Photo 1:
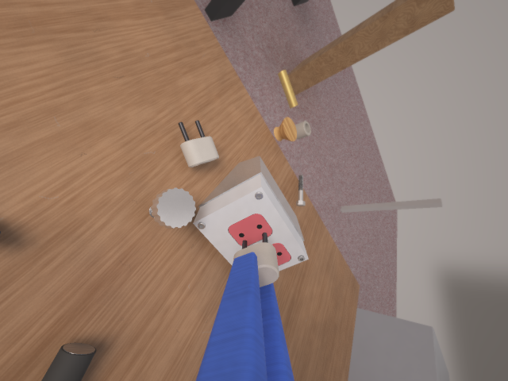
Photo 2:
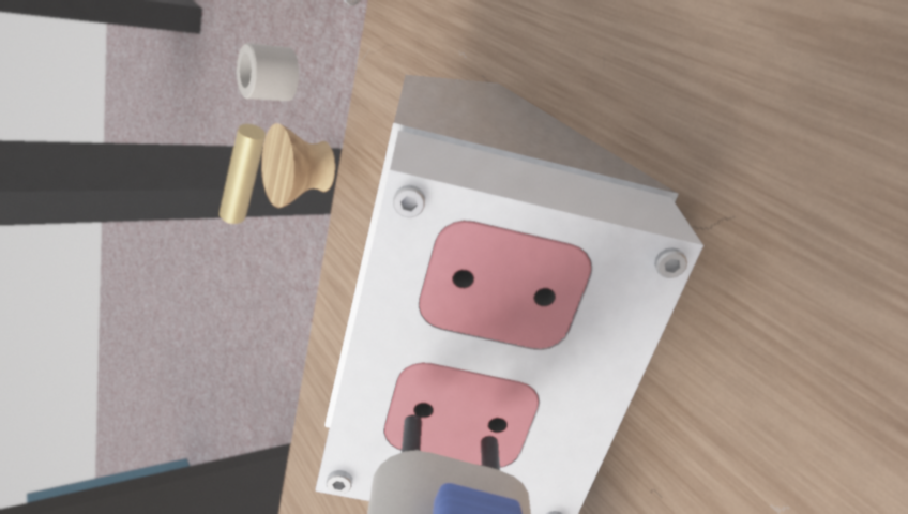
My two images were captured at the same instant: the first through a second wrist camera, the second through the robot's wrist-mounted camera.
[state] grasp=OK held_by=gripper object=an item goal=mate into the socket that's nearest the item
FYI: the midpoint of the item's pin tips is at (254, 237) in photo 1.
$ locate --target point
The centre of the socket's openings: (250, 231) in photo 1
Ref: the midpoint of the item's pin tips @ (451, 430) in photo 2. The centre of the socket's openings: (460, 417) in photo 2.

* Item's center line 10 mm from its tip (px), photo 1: (254, 246)
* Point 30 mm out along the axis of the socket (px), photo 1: (249, 256)
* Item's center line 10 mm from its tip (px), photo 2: (451, 461)
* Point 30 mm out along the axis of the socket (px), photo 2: (461, 511)
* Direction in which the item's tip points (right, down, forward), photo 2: [0.00, -0.46, 0.89]
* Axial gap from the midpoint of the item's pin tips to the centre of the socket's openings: 8.3 mm
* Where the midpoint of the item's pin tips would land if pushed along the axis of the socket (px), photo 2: (451, 407)
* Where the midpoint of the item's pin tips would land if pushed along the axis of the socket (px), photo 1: (254, 231)
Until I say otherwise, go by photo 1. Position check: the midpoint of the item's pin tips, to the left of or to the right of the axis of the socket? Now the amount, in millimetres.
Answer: Right, 3.8 mm
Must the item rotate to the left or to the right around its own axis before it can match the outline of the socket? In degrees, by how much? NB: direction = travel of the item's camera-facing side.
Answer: Left, 5°
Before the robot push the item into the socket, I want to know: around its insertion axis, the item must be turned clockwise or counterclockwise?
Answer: Counterclockwise
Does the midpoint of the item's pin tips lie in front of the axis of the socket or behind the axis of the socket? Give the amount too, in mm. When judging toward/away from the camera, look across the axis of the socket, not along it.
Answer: Behind, 0.5 mm
